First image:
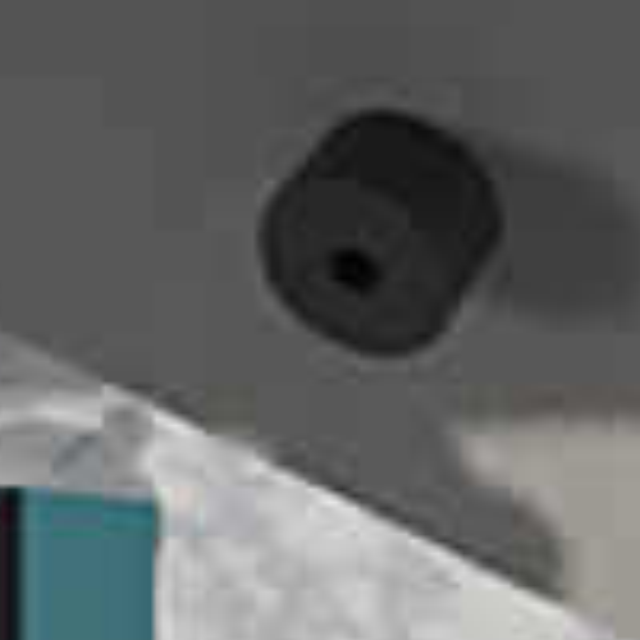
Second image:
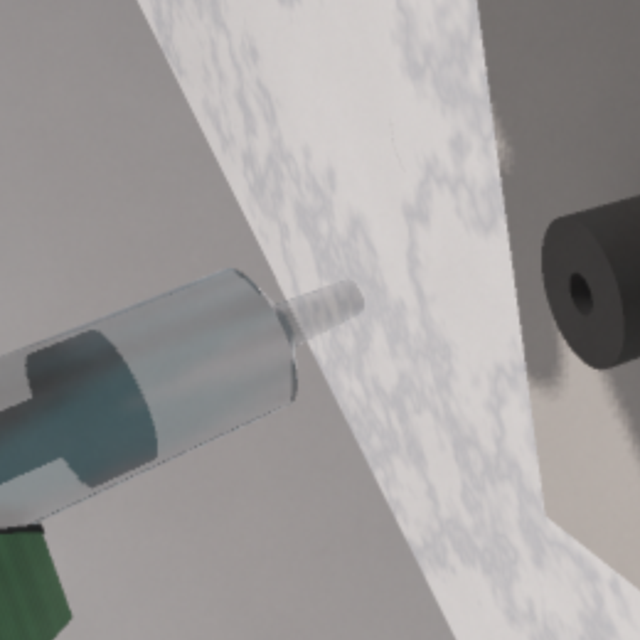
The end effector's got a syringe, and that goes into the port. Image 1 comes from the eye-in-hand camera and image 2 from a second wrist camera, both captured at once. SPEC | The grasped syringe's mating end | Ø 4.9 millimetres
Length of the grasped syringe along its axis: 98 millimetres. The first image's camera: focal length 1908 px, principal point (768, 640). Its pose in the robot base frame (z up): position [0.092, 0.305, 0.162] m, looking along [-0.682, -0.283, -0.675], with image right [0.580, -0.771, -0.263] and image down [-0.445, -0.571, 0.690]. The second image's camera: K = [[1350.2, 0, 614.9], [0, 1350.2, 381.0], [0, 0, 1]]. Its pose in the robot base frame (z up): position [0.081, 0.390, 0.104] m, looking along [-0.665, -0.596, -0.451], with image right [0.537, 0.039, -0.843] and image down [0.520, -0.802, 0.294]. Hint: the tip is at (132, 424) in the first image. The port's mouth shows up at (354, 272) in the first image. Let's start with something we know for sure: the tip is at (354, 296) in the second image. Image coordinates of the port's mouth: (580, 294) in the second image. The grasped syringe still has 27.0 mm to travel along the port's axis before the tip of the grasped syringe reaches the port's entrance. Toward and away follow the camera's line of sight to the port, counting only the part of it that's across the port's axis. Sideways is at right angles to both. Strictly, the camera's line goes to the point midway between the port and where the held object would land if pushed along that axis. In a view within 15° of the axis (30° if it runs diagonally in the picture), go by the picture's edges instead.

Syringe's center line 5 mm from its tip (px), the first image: (106, 458)
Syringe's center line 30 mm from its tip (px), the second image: (86, 410)
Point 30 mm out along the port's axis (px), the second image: (342, 368)
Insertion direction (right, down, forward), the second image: [0.84, -0.29, 0.45]
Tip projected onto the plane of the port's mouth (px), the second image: (571, 234)
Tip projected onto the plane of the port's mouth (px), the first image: (279, 239)

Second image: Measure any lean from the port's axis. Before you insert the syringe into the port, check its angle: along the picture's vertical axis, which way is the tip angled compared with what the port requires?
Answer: Up

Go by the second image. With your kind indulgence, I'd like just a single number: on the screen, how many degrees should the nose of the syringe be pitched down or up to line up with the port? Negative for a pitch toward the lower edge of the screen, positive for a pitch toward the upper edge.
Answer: -7°

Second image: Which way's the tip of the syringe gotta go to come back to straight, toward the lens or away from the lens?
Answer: Toward

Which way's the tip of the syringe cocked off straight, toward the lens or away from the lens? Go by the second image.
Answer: Away

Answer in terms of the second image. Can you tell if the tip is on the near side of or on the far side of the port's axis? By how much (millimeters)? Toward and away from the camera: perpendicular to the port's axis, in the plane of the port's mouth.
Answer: Near side, 2.1 mm

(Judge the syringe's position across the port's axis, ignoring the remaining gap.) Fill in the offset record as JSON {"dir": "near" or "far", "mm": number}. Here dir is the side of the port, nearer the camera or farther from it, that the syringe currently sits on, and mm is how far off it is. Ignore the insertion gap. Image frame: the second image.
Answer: {"dir": "near", "mm": 2.1}

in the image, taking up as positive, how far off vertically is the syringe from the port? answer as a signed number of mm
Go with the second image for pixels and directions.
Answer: +7.0 mm

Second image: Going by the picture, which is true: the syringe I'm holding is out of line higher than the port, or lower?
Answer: higher

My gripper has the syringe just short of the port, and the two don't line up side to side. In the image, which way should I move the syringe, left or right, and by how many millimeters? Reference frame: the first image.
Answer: Right, 6.8 mm

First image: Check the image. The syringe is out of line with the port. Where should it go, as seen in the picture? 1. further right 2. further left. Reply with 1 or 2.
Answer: 1

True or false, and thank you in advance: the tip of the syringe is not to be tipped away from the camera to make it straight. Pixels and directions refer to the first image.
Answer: True
